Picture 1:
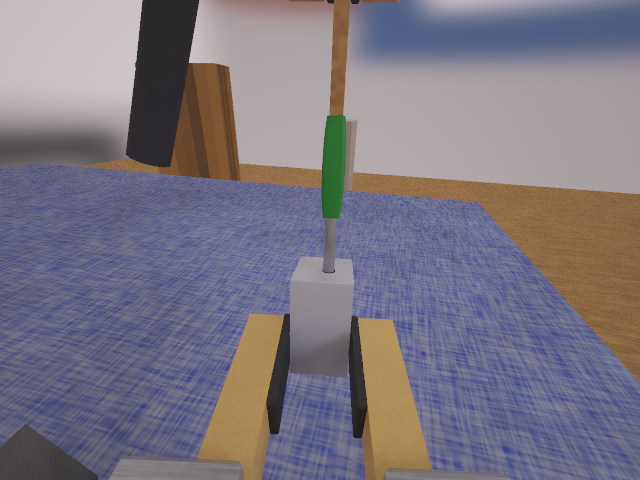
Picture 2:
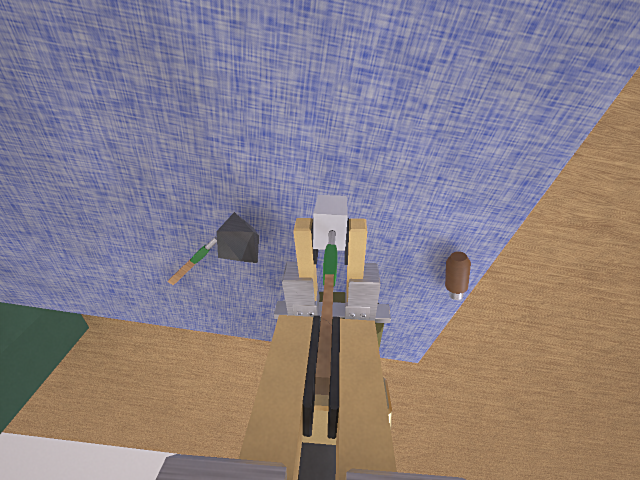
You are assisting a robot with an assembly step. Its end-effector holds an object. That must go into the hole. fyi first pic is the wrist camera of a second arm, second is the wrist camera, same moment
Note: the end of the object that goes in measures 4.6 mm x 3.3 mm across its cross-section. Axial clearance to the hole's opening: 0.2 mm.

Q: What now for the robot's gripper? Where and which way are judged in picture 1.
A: It's lined up and straight, so slide it straight in.

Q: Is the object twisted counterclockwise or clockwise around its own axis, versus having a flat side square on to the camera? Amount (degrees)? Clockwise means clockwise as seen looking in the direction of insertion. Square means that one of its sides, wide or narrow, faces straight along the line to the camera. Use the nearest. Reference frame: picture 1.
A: Can't tell exactly from this view: somewhere between 14.0° clockwise and 16.0° counterclockwise. A closer look or another angle would help.

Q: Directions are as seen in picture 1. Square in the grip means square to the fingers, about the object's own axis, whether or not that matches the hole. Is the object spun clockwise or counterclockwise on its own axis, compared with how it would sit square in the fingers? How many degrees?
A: Hard to tell from this view: probably between 13.0° clockwise and 16.0° counterclockwise. A closer look or another angle would help.
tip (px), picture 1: (328, 269)
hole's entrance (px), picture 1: (328, 270)
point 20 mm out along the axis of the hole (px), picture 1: (332, 201)
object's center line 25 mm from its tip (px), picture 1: (333, 181)
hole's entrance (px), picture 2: (332, 234)
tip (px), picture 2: (332, 234)
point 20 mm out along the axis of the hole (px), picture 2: (330, 254)
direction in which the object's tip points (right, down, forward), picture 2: [0.06, -0.49, 0.87]
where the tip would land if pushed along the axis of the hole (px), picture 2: (332, 234)
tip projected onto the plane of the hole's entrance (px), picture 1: (328, 270)
